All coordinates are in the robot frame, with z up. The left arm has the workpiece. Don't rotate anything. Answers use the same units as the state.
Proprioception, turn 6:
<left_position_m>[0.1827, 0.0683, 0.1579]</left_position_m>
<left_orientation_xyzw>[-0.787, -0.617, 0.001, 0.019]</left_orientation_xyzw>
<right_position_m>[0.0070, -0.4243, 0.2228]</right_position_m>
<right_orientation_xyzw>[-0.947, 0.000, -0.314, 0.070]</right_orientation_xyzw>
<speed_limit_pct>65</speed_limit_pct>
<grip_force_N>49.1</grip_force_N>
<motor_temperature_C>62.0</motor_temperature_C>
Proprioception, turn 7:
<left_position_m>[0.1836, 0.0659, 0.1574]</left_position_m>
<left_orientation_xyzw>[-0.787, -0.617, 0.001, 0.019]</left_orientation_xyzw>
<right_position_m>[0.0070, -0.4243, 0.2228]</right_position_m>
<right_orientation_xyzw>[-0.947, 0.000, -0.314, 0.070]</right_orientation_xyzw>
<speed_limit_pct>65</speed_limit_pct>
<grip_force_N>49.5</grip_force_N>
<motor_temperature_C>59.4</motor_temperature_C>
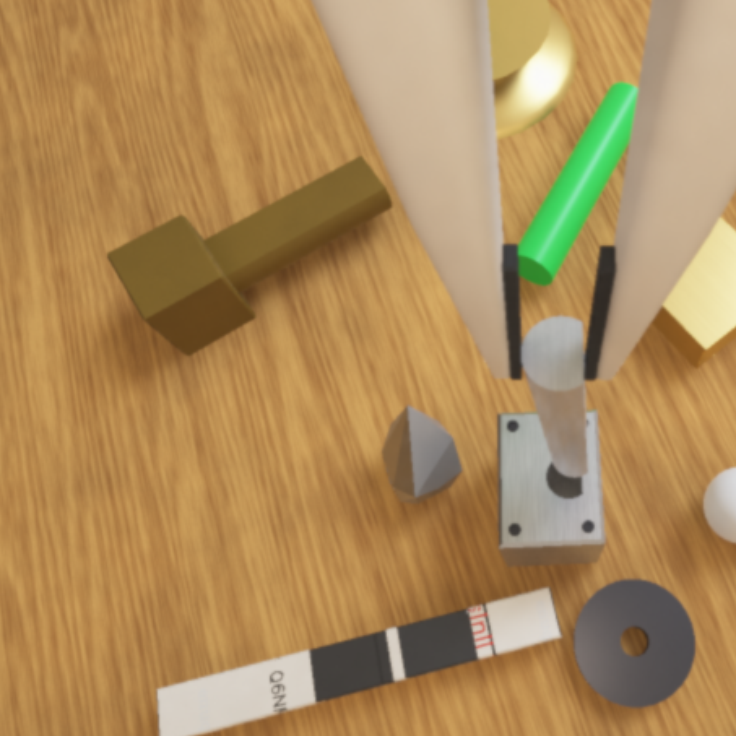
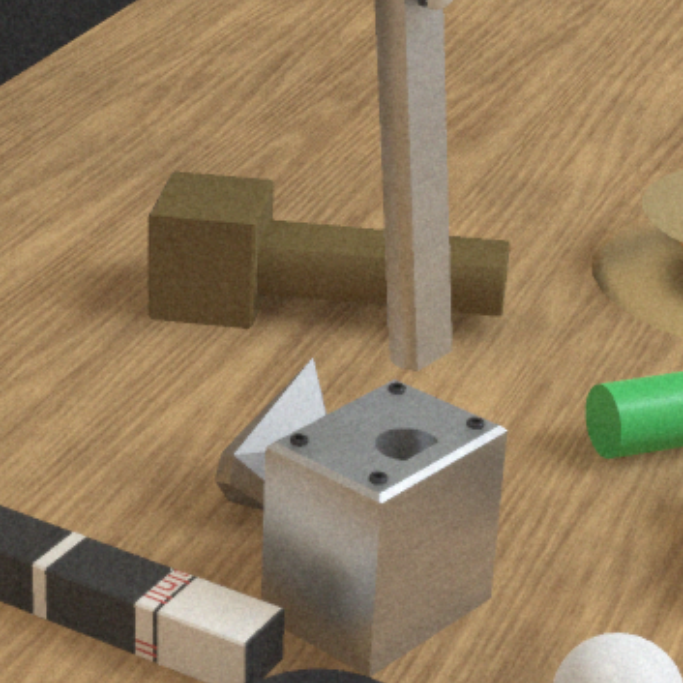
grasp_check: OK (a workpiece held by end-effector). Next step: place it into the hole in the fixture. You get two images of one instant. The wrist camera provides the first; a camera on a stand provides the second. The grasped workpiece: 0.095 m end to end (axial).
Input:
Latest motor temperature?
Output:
59.4 C

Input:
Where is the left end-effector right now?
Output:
[0.1836, 0.0659, 0.1574]

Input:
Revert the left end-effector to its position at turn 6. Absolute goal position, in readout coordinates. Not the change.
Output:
[0.1827, 0.0683, 0.1579]

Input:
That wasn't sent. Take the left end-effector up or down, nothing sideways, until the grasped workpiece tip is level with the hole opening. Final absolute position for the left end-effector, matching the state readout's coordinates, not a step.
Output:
[0.1836, 0.0659, 0.1339]
